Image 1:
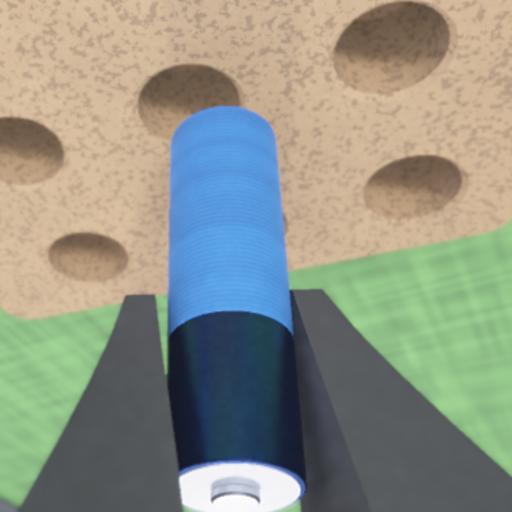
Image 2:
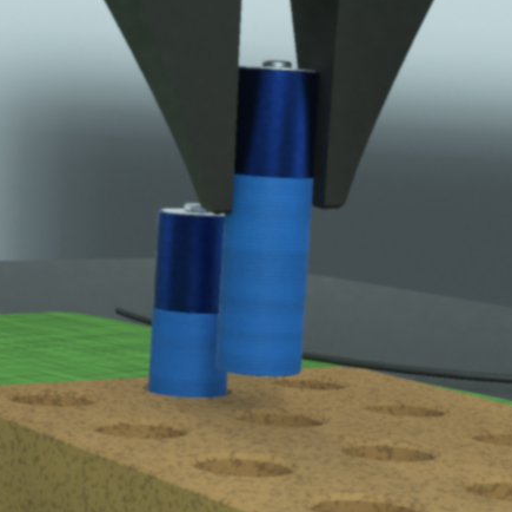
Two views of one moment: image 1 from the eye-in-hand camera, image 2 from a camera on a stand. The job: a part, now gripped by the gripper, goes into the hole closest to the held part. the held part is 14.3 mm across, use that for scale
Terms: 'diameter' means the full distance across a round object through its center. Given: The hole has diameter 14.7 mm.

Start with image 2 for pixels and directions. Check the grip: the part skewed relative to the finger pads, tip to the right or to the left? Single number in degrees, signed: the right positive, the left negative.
-5.2
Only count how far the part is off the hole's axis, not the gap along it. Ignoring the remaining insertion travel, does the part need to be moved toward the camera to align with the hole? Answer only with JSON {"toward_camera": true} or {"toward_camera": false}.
{"toward_camera": false}
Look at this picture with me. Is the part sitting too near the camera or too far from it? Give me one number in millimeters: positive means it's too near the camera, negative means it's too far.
+2.1 mm
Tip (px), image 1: (222, 144)
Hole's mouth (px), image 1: (188, 109)
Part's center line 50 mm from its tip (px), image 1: (235, 491)
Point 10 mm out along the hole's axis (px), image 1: (188, 159)
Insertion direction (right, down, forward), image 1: [0.06, -0.82, 0.57]
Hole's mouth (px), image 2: (280, 417)
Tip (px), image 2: (258, 370)
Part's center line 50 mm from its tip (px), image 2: (276, 68)
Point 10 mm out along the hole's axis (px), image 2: (283, 358)
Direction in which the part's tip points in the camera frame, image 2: [-0.06, 0.99, 0.09]
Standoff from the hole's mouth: 8.0 mm
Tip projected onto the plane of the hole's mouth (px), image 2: (255, 418)
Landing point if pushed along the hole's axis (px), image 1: (221, 105)
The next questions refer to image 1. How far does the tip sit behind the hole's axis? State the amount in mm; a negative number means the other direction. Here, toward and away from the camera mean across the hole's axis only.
-0.5
